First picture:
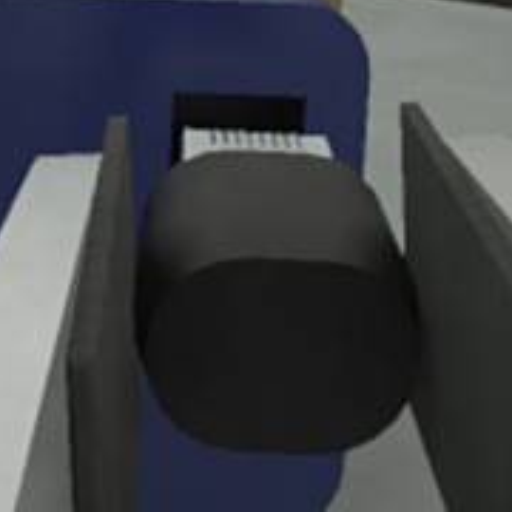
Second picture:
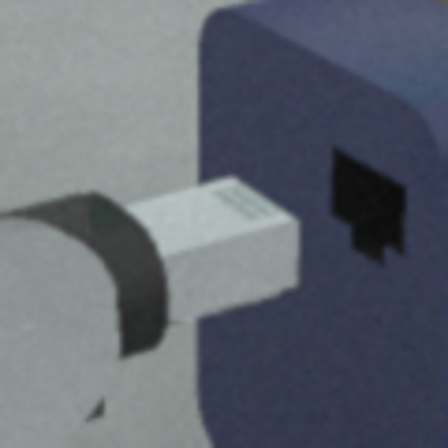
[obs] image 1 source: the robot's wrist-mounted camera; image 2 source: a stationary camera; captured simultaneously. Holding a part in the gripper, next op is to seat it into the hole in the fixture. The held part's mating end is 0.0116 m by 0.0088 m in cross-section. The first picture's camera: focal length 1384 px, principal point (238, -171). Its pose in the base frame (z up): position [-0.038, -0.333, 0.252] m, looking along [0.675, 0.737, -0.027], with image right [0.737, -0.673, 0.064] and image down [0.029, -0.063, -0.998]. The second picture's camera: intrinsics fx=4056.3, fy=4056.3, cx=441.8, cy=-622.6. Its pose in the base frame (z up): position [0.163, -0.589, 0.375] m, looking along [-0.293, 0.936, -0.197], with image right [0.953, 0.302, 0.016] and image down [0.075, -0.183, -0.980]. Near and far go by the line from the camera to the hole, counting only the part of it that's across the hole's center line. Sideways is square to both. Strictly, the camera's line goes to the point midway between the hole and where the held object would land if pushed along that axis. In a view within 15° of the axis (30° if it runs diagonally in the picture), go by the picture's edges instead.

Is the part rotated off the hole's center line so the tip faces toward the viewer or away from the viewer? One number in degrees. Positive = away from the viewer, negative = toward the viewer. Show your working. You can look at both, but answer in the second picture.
If it were straight, the part would be seen about 59° from end-on
It's seen about 63° from end-on
Its back end leans 63 - 59 = 4° away from the viewer, so its tip points toward the viewer
Answer: -4
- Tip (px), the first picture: (251, 171)
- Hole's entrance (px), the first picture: (237, 133)
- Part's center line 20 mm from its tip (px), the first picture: (267, 264)
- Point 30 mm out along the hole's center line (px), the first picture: (287, 242)
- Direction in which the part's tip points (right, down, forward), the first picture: [-0.04, -0.07, 1.00]
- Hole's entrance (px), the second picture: (368, 200)
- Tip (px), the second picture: (266, 230)
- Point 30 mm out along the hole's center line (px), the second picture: (101, 274)
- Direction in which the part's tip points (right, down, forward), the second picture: [0.84, -0.13, 0.52]
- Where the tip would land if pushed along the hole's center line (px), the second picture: (366, 202)
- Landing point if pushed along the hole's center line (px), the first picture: (235, 136)
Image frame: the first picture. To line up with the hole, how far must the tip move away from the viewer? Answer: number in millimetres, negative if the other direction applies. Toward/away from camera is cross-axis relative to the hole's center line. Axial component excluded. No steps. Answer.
-0.1
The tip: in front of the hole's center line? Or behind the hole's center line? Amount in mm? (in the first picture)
0.1 mm behind
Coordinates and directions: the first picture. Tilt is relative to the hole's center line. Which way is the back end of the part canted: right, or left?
It's canted left.
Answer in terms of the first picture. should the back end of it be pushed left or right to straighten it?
right
